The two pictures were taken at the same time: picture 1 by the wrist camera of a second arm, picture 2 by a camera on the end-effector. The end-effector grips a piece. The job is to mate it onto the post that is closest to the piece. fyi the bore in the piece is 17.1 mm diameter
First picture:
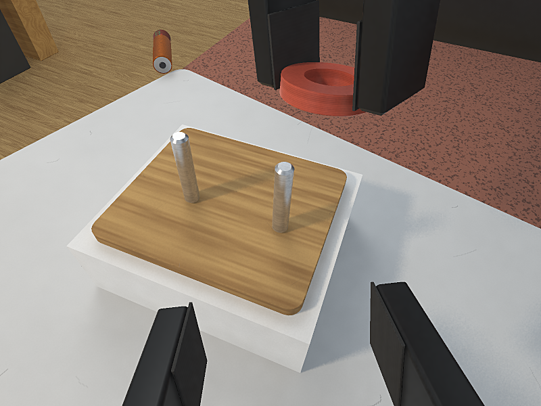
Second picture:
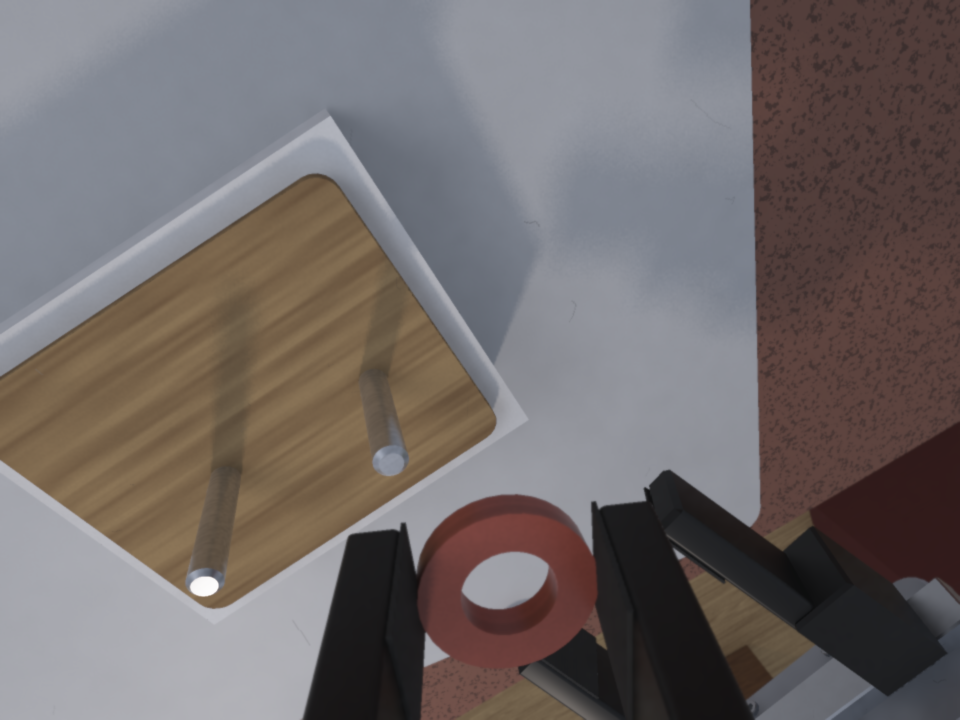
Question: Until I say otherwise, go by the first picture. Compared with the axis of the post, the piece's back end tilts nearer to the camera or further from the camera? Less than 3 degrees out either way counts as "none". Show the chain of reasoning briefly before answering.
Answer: If it were straight, the piece would be seen about 59° from end-on
It's seen about 70° from end-on
Its back end leans 70 - 59 = 11° further from the camera, so its leading end points nearer to the camera
Final answer: Further
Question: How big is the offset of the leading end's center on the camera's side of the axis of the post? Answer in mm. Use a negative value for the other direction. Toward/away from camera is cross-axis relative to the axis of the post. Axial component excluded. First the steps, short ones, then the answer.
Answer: The first picture: leading end at [326, 96], post at [284, 166]
The second picture: leading end at [503, 570], post at [391, 464]
Let g be the gap along the axis, d the offset away from the first picture's camera, and s the offset to the right in the first picture
s ≈ 12.7 mm
In the first picture it looks 24.2 mm out along the axis: 0.73 g + 0.68 d - 0.04 s = 24.2
In the second picture it looks 23.7 mm out along the axis: 0.58 g - 0.65 d - 0.49 s = 23.7
Solving: g = 41.9 mm, d = -8.6 mm
Final answer: +8.6
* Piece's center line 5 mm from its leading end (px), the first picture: [329, 81]
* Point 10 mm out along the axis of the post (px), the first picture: [286, 149]
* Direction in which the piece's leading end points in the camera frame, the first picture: [-0.06, 0.79, 0.62]
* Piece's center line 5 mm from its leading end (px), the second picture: [508, 588]
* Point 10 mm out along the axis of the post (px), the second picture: [397, 489]
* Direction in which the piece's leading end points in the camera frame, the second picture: [-0.13, -0.29, 0.95]
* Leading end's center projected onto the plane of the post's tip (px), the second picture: [453, 446]
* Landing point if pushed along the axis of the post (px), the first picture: [312, 183]
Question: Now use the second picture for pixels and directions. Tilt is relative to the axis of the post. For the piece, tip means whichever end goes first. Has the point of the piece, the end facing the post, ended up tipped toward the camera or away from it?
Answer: Away from it
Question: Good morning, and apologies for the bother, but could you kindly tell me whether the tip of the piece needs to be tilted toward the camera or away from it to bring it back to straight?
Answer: Toward
